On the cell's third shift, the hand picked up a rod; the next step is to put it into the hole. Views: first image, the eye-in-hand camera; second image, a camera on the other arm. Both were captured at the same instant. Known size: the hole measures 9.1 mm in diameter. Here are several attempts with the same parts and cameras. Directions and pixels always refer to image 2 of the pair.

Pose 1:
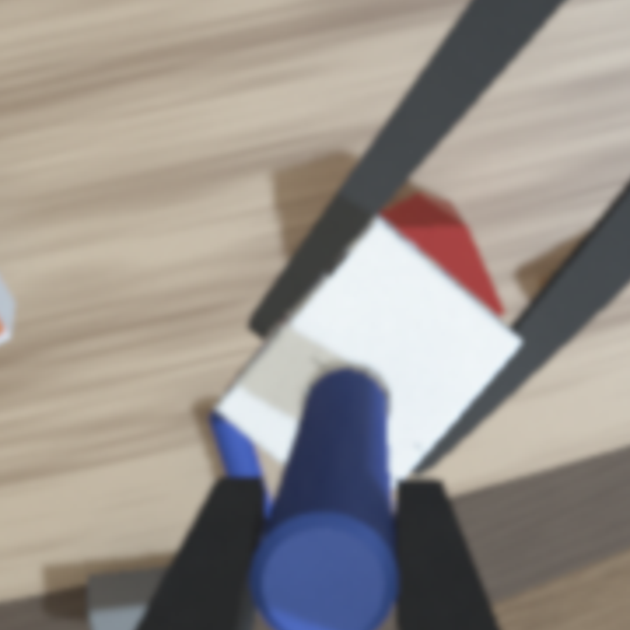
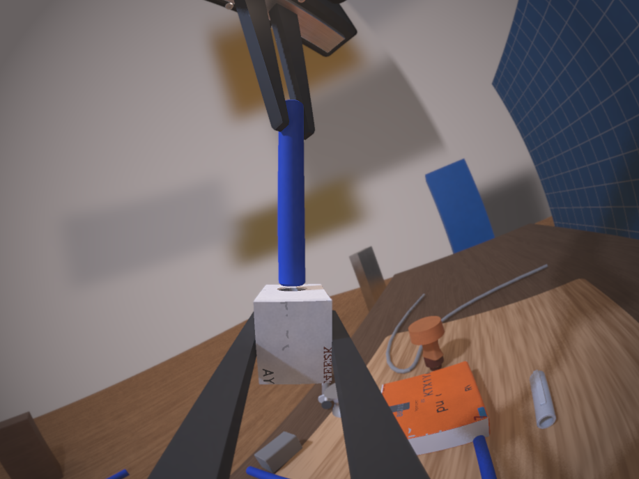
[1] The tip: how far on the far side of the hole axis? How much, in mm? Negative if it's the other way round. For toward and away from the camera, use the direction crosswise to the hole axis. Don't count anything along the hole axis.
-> 0.1

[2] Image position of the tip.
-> [292, 284]

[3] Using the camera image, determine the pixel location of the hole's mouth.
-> [292, 288]

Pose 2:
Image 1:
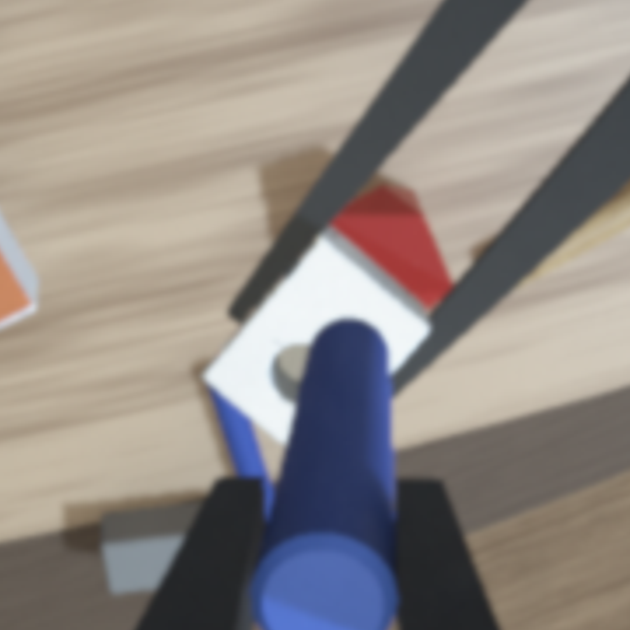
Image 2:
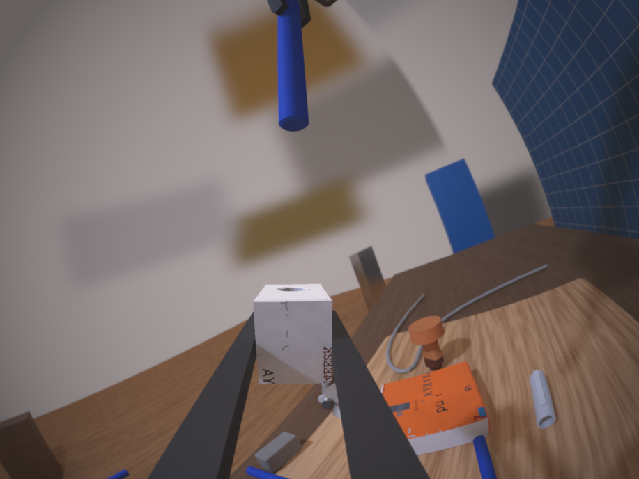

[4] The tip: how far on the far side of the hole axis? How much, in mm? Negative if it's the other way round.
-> -14.2

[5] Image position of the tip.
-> [294, 125]

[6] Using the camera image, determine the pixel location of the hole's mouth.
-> [292, 288]

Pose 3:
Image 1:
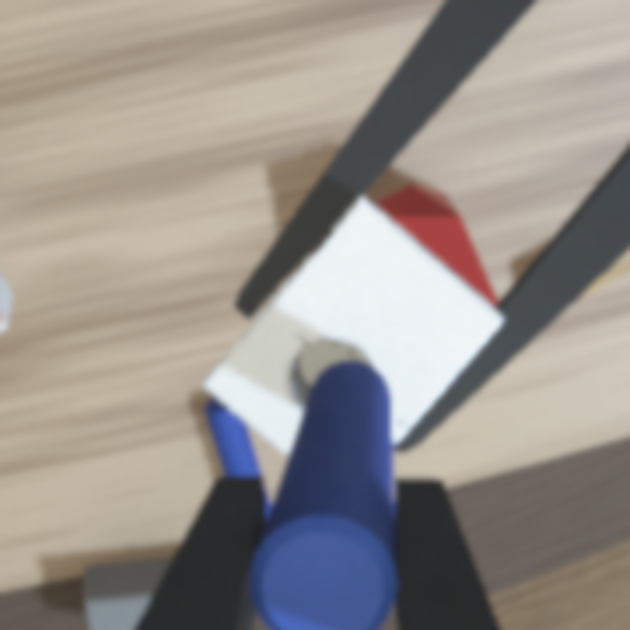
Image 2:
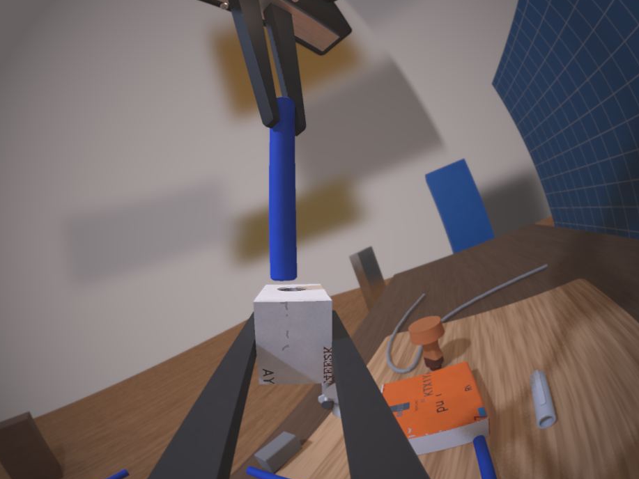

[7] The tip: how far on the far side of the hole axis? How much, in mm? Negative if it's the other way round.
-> -0.2

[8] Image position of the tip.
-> [283, 279]

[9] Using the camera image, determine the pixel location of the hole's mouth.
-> [292, 288]

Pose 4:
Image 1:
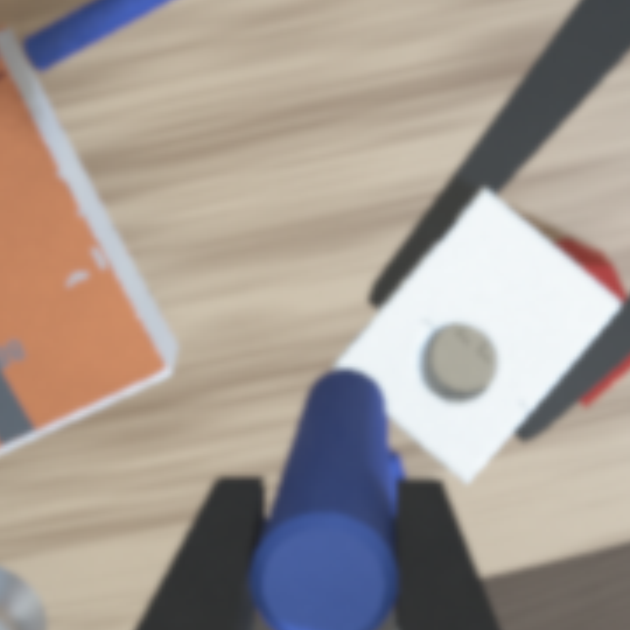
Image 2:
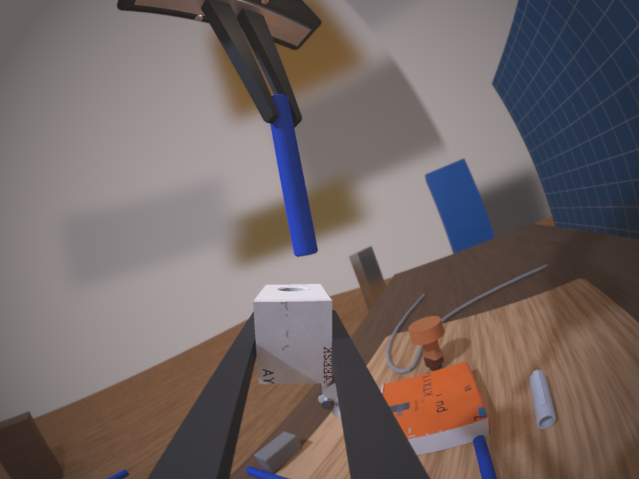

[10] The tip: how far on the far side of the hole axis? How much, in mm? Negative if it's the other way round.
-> 10.5

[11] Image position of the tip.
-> [306, 254]

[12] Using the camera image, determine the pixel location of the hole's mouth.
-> [292, 288]

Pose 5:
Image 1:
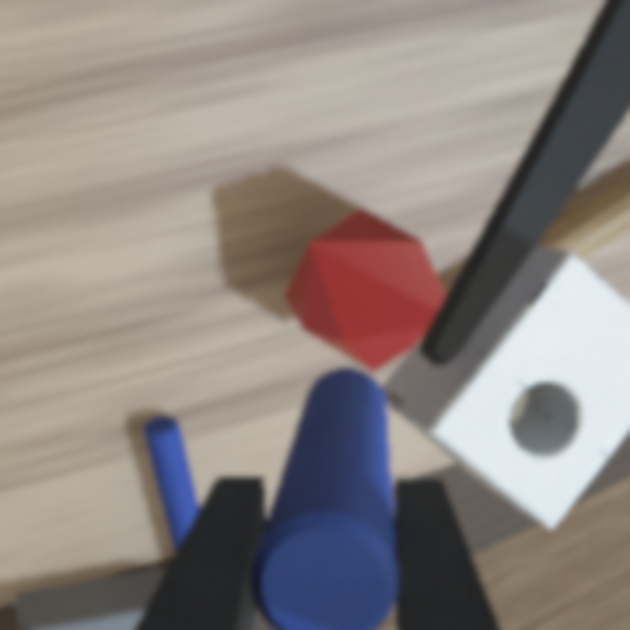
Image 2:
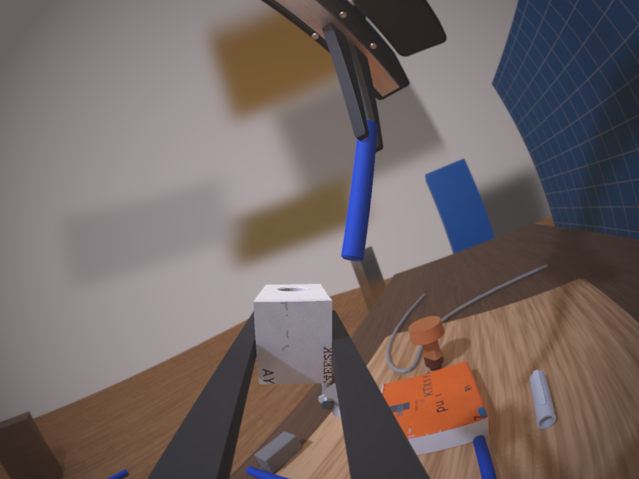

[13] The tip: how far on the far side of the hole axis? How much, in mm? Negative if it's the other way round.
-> 16.3

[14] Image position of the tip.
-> [352, 259]

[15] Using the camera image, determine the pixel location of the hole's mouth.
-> [292, 288]

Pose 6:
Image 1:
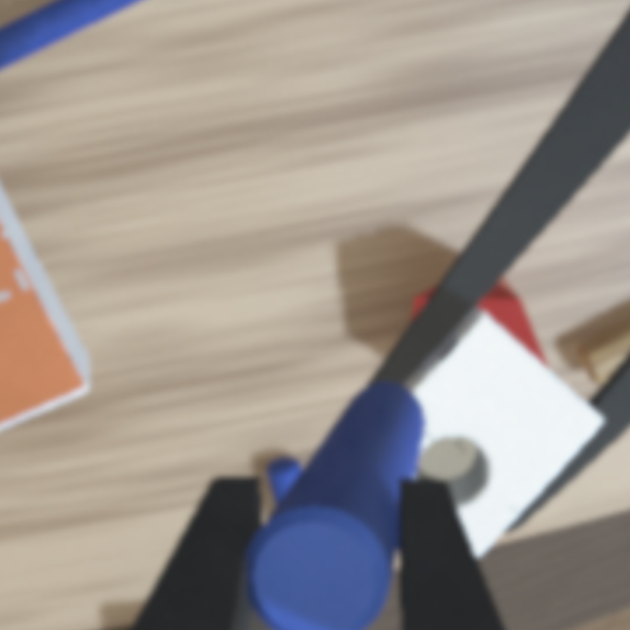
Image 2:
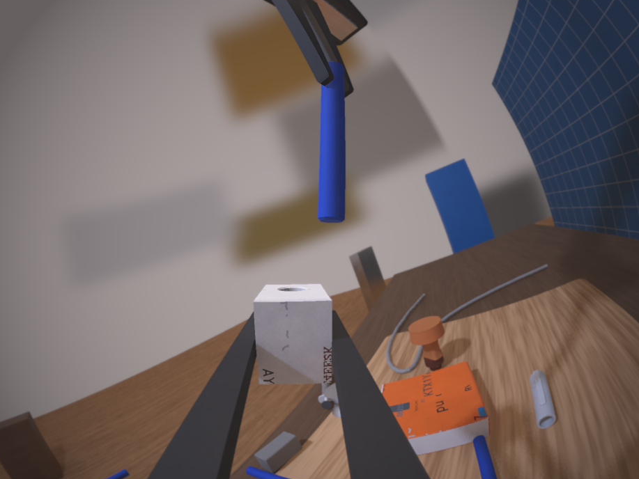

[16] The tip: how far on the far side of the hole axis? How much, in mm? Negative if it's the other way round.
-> -0.7

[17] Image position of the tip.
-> [331, 221]

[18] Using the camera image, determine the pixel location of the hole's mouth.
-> [292, 288]
